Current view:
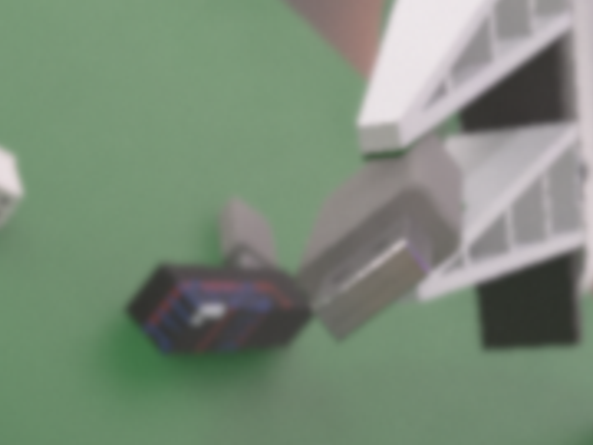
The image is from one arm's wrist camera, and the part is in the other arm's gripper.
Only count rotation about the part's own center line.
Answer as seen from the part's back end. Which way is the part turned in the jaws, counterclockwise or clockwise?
clockwise
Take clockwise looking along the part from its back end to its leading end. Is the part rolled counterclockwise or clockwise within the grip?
clockwise
